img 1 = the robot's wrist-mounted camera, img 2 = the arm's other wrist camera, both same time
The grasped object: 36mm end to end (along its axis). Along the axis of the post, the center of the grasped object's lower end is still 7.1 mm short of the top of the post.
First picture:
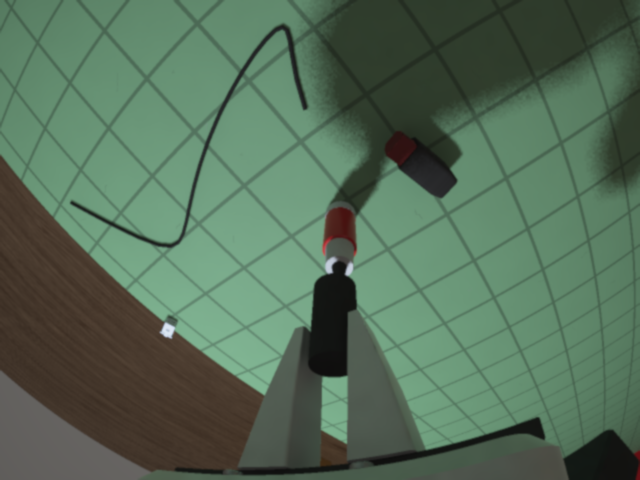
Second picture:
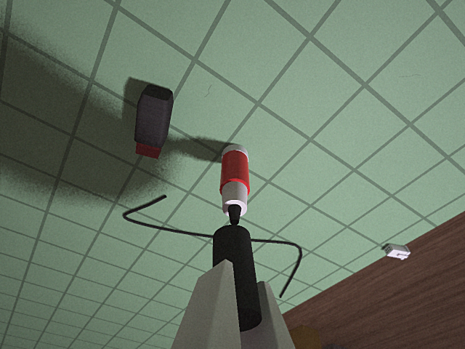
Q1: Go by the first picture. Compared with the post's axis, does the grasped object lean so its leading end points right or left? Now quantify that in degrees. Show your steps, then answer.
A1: Leading end at (334, 287)
30 mm back along its center line: (334, 349)
If it were straight, that would be at (332, 345)
The difference has a component of 1.7 px right
At about 2.95 px/mm, that's 1.7 / 2.95 = 0.6 mm
Its tail end leans asin(0.6 / 30) = 1° that way, so its leading end points left
So: Left, 1°
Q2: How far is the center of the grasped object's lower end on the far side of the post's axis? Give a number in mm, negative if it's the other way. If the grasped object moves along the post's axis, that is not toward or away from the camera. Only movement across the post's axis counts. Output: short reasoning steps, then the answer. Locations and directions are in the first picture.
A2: The first picture: leading end at (334, 287), post at (338, 280)
The second picture: leading end at (231, 237), post at (234, 222)
Let g be the gap along the axis, d the offset away from the first picture's camera, and s the offset to the right in the first picture
s ≈ -1.5 mm
In the first picture it looks 3.1 mm out along the axis: 0.64 g + 0.77 d + 0.01 s = 3.1
In the second picture it looks 6.7 mm out along the axis: 0.74 g - 0.2 d - 0.64 s = 6.7
Solving: g = 7.2 mm, d = -2.0 mm
So: -2.0
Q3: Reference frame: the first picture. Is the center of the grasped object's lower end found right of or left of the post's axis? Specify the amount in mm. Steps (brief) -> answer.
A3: Leading end at (334, 287), post at (338, 280)
Gap along the axis ≈ 7.1 mm
Pushed straight on, it lands at (335, 276)
Its miss has a component of 3.7 px left
Scale that way ≈ 2.38 px/mm
Offset = 3.7 / 2.38 = 1.6 mm
So: Left, 1.6 mm
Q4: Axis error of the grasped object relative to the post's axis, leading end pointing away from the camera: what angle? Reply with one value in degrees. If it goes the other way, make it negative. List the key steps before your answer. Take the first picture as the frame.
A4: If it were straight, the grasped object would be seen about 41° from end-on
It's seen about 45° from end-on
Its tail end leans 45 - 41 = 4° away from the camera, so its leading end points toward the camera
So: -4
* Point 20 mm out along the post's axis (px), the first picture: (338, 313)
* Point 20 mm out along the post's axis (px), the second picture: (234, 259)
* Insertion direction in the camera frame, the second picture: [0.01, -0.61, 0.79]
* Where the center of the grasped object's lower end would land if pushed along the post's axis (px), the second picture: (231, 225)
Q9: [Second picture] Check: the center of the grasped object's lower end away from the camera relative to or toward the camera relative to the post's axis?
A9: Away
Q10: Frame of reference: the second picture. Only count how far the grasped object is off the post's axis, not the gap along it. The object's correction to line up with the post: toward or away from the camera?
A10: Toward
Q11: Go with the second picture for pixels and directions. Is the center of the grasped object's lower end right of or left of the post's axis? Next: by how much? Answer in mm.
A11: Left, 1.3 mm
